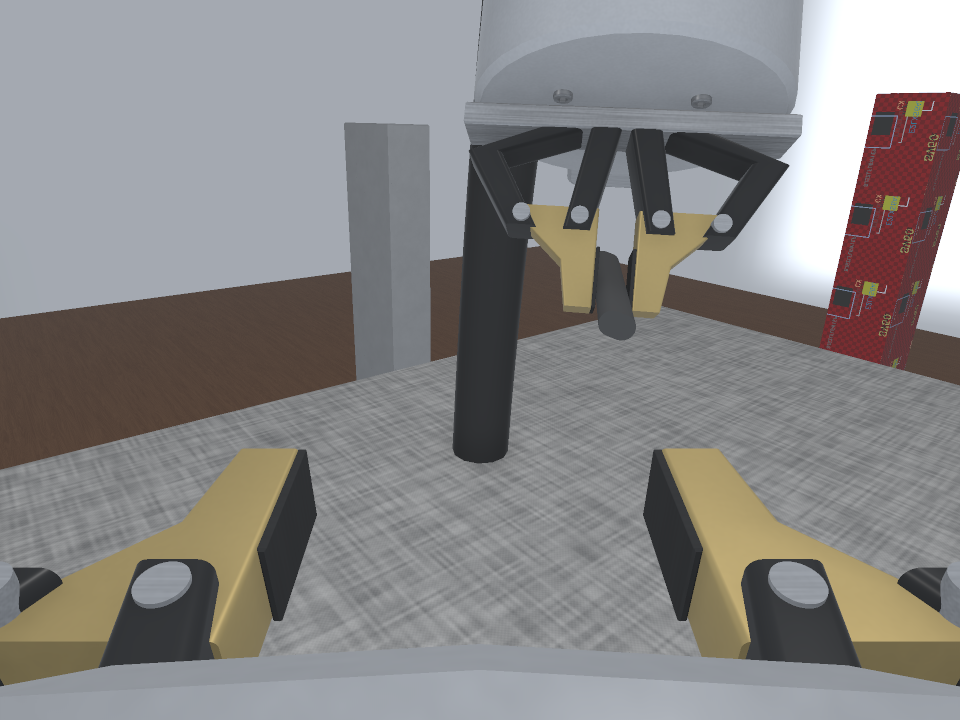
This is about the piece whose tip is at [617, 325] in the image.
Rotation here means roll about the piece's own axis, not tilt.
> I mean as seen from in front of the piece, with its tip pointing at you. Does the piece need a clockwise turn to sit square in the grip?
No
